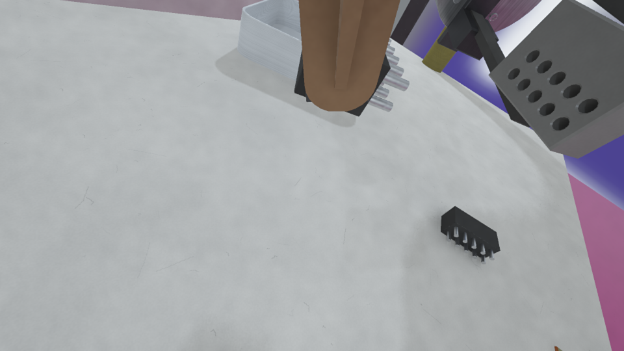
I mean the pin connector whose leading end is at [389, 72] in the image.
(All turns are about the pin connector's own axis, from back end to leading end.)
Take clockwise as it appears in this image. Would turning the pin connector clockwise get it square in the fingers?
yes
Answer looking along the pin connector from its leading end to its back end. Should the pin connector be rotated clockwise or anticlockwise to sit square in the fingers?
anticlockwise
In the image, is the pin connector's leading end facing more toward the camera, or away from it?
away
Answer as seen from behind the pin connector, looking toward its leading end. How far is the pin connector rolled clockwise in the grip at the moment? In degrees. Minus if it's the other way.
-7
